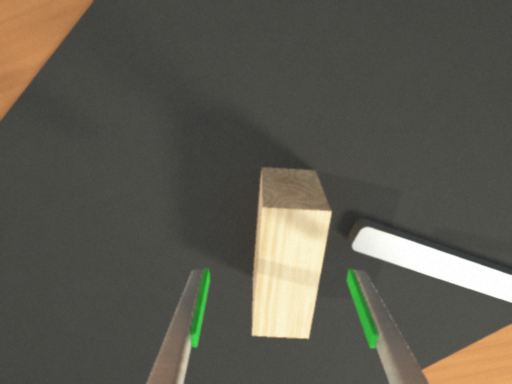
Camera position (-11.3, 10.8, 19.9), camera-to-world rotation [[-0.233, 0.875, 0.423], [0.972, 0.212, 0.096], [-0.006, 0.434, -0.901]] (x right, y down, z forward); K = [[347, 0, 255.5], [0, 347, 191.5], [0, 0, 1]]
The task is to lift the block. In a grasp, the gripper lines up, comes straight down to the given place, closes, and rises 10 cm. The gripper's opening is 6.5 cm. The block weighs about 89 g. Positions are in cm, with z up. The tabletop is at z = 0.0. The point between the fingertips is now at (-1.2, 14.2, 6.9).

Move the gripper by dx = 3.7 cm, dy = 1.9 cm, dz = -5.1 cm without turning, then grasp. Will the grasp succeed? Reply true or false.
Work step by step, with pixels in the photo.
Open fingertips: (237, 273) and (336, 274)
Their height above the table: 1.8 cm
Way in: clear.
The fingers overlap it by 3.4 cm from their tips.
Width at the pads: 3.3 cm
Once gripped, the pads press on it head-on.
Weight: about 89 g
Center of mass: (284, 250), 2.4 cm horizontally from the middle of where it's gripped
The pads can hold that.
Answer: true
